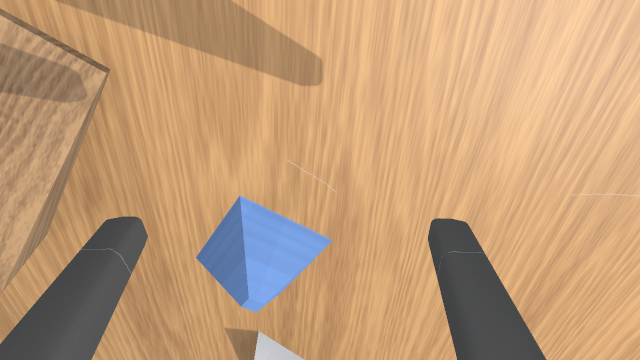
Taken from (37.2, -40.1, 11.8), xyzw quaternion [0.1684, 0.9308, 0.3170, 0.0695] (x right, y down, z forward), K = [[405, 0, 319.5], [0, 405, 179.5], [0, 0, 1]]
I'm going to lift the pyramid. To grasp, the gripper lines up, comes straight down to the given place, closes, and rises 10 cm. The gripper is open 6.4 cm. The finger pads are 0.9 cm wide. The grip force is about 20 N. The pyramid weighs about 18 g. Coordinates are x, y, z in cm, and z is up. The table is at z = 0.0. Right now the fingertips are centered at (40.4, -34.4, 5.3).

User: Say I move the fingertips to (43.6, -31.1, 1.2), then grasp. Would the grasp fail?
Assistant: Yes

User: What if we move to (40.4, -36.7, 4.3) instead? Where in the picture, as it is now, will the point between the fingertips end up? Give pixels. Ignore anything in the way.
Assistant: (244, 119)
